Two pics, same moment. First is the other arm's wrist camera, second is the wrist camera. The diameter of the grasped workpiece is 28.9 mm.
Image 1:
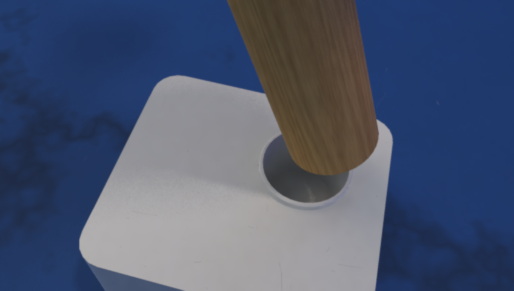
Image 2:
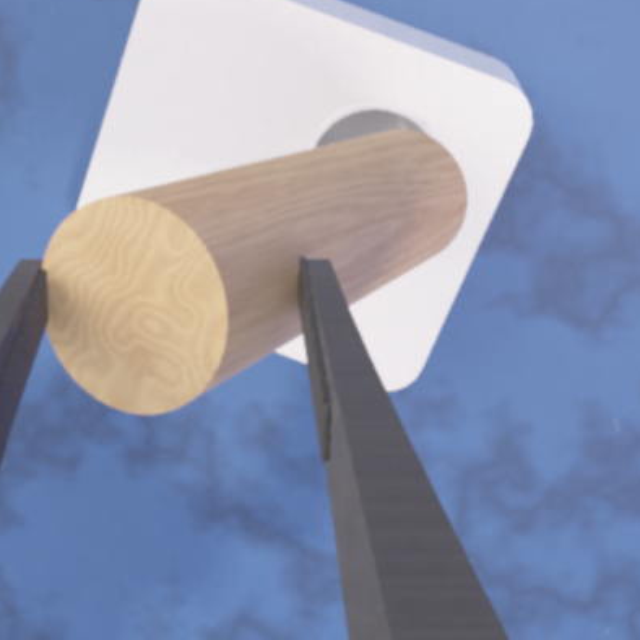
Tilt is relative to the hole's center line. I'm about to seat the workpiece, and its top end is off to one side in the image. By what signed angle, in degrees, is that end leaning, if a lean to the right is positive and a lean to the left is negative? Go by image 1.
-20°
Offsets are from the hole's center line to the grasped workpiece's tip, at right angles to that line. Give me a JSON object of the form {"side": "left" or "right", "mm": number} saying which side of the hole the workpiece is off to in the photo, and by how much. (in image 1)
{"side": "right", "mm": 6.2}
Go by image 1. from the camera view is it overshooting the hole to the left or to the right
to the right
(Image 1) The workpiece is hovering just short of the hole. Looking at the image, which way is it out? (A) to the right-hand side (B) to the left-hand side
A
